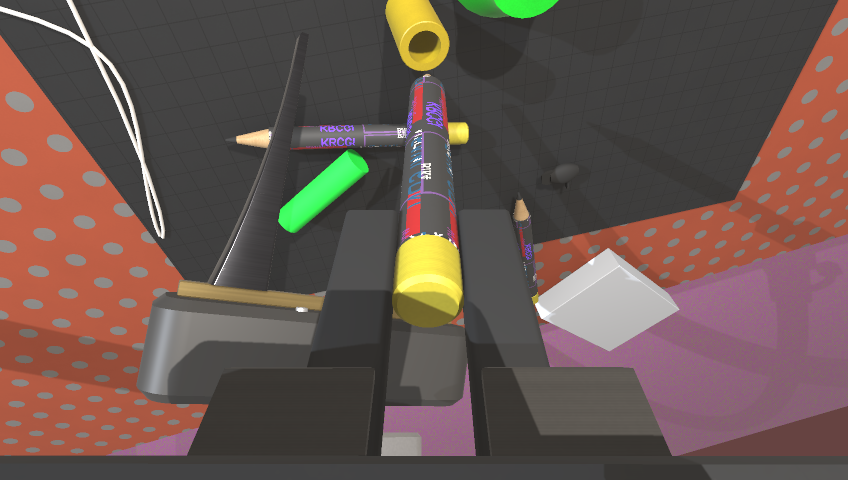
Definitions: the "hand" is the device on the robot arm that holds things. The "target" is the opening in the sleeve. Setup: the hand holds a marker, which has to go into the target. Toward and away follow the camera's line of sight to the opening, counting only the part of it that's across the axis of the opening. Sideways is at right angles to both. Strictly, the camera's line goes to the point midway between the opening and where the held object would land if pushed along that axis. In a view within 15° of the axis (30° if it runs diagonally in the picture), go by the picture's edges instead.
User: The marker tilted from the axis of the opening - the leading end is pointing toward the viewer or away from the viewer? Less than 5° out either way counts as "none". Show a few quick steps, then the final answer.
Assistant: If it were straight, the marker would be seen about 30° from end-on
It's seen about 16° from end-on
Its rear end leans 30 - 16 = 14° toward the viewer, so its leading end points away from the viewer
Final answer: Away

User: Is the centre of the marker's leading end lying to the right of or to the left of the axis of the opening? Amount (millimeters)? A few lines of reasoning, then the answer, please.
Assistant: Leading end at (427, 74), opening at (424, 47)
Gap along the axis ≈ 22.4 mm
Pushed straight in, it lands at (417, 51)
Its miss has a component of 8.6 px to the left
Scale that way ≈ 2.21 px/mm
Offset = 8.6 / 2.21 = 3.9 mm
Final answer: Left, 3.9 mm

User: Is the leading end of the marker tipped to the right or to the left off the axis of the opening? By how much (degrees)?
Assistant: Right, 6°
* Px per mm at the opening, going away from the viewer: 2.1
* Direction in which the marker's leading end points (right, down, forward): [0.00, -0.58, 0.81]
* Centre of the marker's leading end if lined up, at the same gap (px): (435, 70)
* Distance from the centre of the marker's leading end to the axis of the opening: 3.9 mm
